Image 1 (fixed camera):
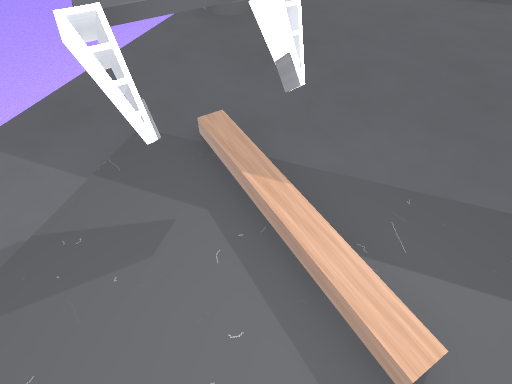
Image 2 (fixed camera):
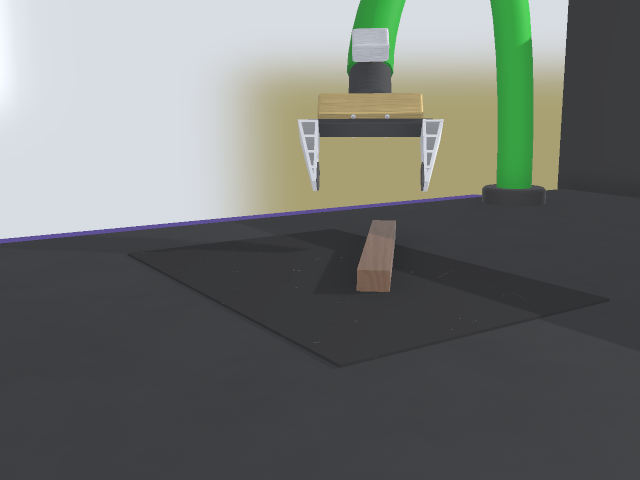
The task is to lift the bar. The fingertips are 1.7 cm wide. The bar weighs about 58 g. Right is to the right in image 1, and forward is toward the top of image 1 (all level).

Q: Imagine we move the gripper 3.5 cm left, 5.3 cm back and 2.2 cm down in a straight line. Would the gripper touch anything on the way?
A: No
